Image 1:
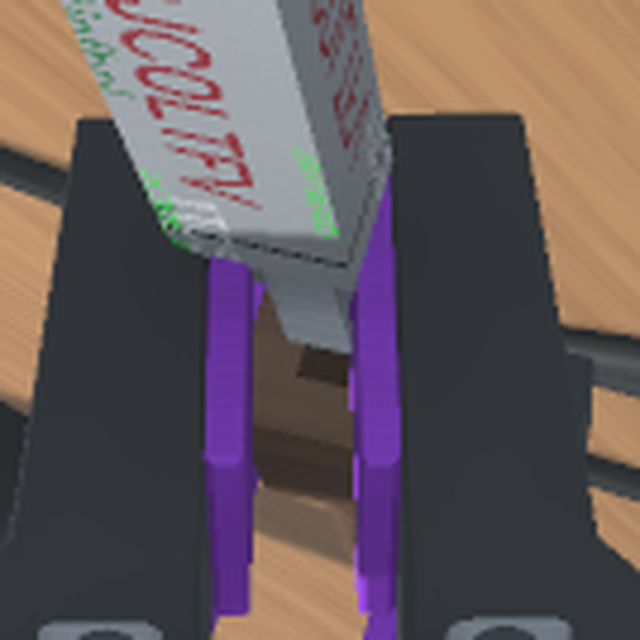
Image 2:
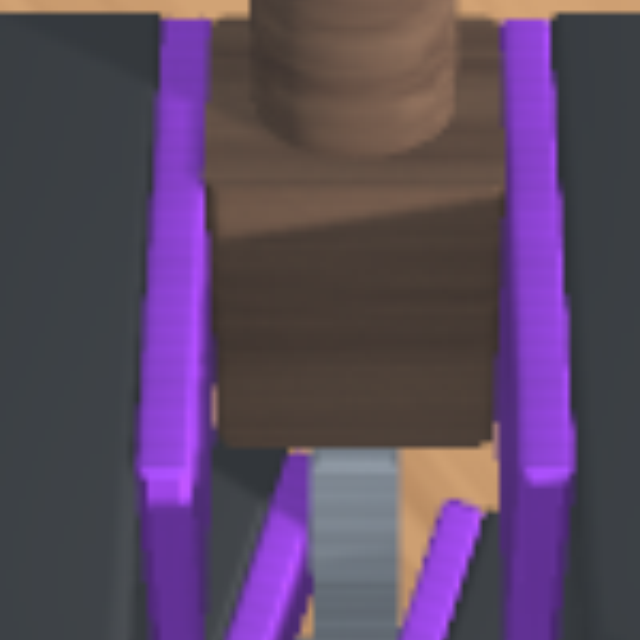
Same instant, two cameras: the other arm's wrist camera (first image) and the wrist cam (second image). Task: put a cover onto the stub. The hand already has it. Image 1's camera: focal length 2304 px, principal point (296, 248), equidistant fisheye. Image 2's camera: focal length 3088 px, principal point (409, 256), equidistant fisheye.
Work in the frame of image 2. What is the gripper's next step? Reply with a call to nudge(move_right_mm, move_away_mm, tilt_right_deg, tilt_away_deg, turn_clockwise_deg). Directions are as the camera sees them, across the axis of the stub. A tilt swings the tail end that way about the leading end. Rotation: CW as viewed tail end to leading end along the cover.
nudge(-0.1, 0.0, 0, 0, 0)
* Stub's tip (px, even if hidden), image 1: (325, 335)
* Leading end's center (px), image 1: (334, 367)
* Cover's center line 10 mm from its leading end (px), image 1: (347, 405)
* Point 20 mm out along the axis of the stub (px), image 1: (350, 414)
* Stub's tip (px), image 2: (355, 450)
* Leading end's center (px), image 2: (356, 363)
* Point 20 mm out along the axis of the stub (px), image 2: (354, 213)
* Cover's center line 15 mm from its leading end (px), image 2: (355, 177)
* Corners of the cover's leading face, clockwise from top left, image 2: (225, 280), (488, 280), (494, 450), (218, 450)
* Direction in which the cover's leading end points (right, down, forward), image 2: [-0.01, 0.66, 0.75]
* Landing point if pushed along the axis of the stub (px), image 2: (356, 450)
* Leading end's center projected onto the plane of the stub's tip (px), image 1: (324, 334)
